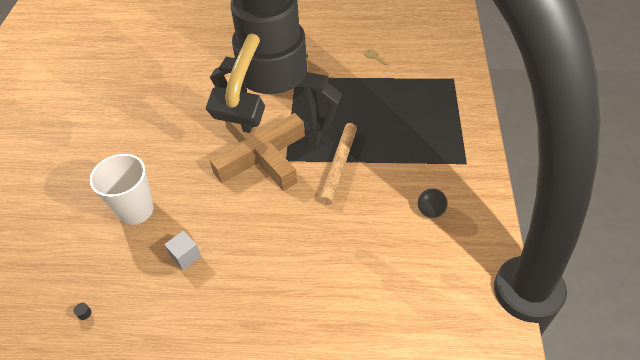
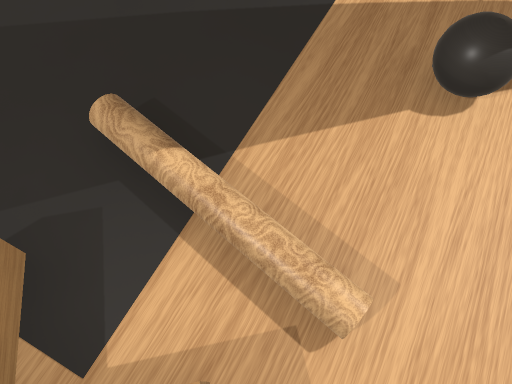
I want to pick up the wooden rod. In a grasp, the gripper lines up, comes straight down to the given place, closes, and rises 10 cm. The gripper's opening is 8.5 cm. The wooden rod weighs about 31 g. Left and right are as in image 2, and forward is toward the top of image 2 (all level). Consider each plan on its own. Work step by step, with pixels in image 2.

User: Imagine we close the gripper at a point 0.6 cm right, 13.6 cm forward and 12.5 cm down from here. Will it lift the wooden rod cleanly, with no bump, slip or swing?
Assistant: Open fingertips: [216, 178] and [329, 79]
Their height above the table: 1.7 cm
Way in: a finger hits the wooden rod at [216, 192].
Answer: No.

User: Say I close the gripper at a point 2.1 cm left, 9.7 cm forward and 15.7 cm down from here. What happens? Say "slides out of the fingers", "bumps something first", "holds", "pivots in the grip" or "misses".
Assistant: Open fingertips: [159, 282] and [275, 172]
Their height above the table: -1.5 cm
Way in: a finger hits the table at [161, 286].
Answer: bumps something first

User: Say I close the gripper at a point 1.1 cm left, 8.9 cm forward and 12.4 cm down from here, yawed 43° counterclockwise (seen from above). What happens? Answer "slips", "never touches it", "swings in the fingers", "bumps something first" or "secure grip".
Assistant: Open fingertips: [241, 131] and [238, 312]
Their height above the table: 1.8 cm
Way in: clear.
The fingers overlap it by 0.3 cm from their tips.
They meet a corner or a slope.
That's too steep for friction to hold.
Answer: slips

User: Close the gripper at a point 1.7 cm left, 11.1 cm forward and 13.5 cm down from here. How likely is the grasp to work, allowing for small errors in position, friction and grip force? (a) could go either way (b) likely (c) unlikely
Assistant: Open fingertips: [160, 238] and [285, 128]
Their height above the table: 0.7 cm
Way in: clear.
The fingers overlap it by 1.3 cm from their tips.
Width at the pads: 2.0 cm
Once gripped, the pads press on it head-on.
Weight: about 31 g
Center of mass: [214, 200], 0.5 cm horizontally from the middle of where it's gripped
The pads can hold that.
Answer: b
